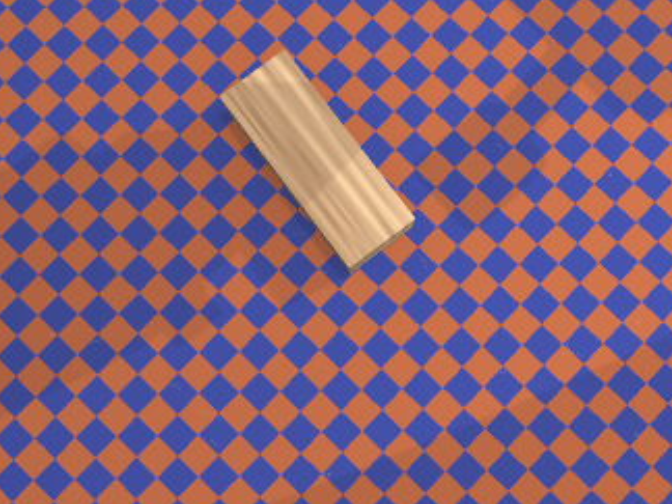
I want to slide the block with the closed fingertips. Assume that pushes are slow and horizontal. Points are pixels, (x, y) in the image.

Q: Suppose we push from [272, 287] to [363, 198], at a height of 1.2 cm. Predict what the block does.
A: It slides, and turns counterclockwise by about 35° (seen from above).
